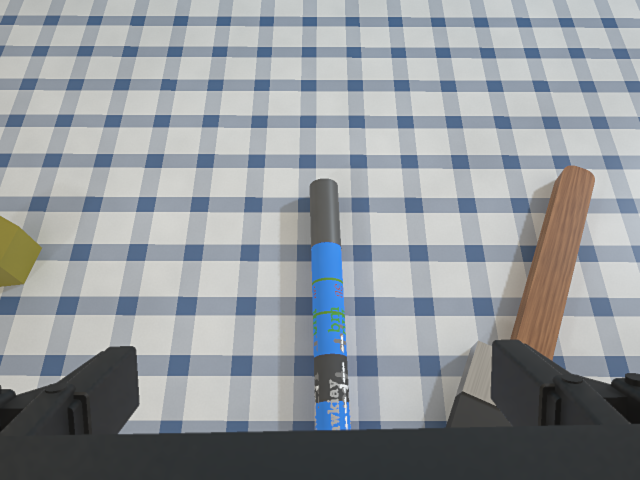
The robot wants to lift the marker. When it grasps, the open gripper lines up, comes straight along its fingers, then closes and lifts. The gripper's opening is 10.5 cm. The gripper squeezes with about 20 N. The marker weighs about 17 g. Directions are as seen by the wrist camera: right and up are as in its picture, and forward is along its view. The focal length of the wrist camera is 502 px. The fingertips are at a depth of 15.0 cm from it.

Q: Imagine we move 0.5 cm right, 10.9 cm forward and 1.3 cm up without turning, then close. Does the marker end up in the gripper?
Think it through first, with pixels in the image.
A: Open fingertips: (225, 294) and (429, 291)
Their height above the table: 0.7 cm
Way in: clear.
The fingers overlap it by 1.7 cm from their tips.
Width at the pads: 1.5 cm
Once gripped, the pads press on it head-on.
Weight: about 17 g
Center of mass: (328, 301)
The pads can hold that.
Answer: Yes
